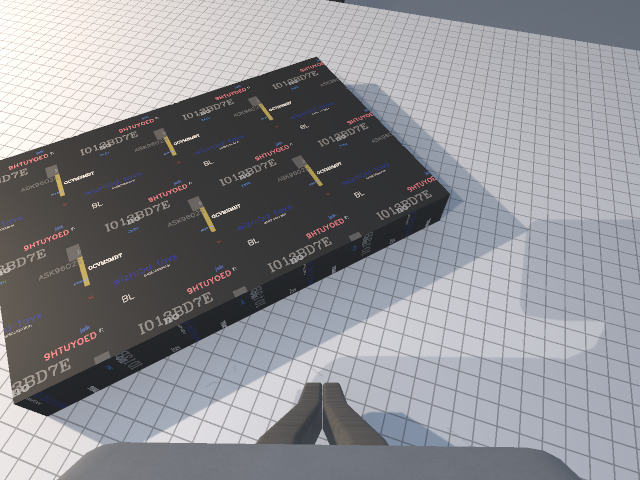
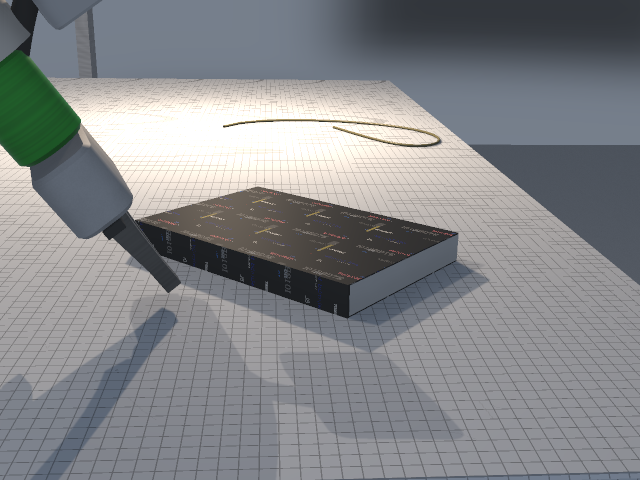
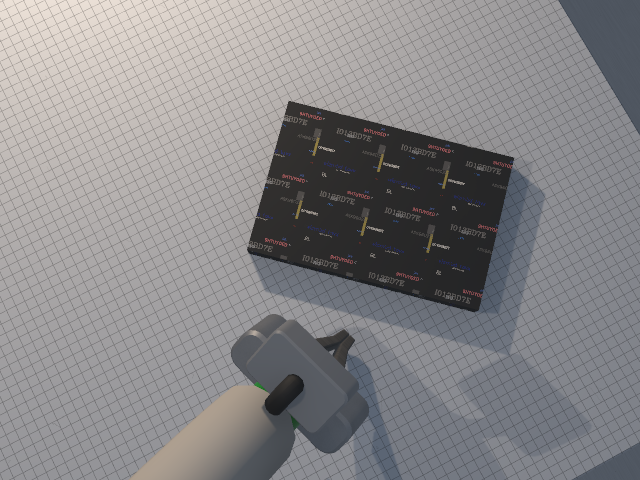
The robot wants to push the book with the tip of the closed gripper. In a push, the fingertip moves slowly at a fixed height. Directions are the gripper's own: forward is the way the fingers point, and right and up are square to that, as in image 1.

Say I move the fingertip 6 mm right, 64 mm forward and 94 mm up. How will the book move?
It slides, and turns counterclockwise by about 25° (seen from above).

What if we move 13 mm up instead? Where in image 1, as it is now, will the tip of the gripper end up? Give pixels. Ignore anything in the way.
(322, 363)

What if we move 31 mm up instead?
(323, 318)

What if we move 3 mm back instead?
(322, 398)
